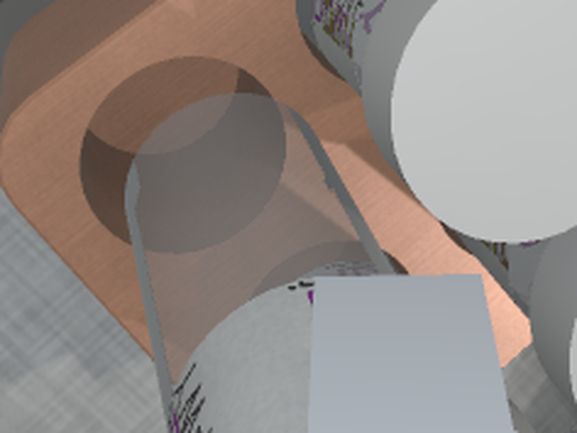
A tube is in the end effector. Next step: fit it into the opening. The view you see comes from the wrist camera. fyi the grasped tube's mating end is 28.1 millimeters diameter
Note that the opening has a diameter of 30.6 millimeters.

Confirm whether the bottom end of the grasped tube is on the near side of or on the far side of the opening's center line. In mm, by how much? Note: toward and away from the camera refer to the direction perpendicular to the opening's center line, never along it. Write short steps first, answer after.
Leading end at (226, 183), opening at (186, 155)
Gap along the axis ≈ 11.5 mm
Pushed straight in, it lands at (213, 152)
Its miss has a component of 8.5 px to the far side
Scale that way ≈ 6.23 px/mm
Offset = 8.5 / 6.23 = 1.4 mm
=> 1.4 mm to the far side
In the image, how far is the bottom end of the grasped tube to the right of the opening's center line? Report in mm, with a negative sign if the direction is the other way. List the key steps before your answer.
Leading end at (226, 183), opening at (186, 155)
Gap along the axis ≈ 11.5 mm
Pushed straight in, it lands at (213, 152)
Its miss has a component of 26.6 px right
Scale that way ≈ 6.92 px/mm
Offset = 26.6 / 6.92 = 3.8 mm
=> 3.8
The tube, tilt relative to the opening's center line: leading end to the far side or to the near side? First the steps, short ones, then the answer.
If it were straight, the tube would be seen about 25° from end-on
It's seen about 31° from end-on
Its rear end leans 31 - 25 = 6° to the far side, so its leading end points to the near side
=> Near side
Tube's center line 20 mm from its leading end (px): (256, 262)
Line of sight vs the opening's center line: 23°
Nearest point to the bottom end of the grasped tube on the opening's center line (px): (197, 186)
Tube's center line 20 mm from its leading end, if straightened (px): (254, 246)
